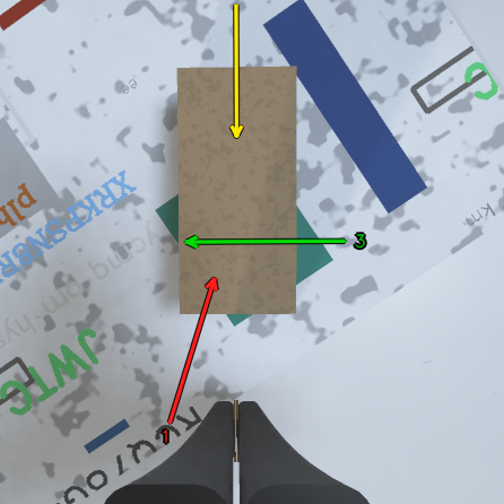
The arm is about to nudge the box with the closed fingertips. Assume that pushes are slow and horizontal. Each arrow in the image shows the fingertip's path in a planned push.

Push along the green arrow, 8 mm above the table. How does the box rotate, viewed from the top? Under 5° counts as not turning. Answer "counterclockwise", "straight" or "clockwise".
clockwise
